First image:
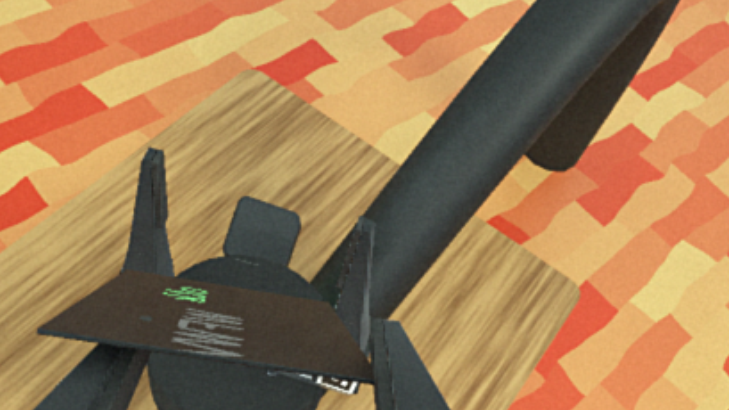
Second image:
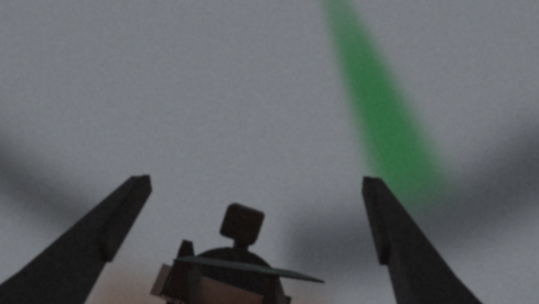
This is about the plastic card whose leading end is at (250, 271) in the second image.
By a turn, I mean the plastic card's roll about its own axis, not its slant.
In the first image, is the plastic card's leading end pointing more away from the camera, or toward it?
Away
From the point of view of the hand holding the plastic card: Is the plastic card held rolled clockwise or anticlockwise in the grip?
Clockwise
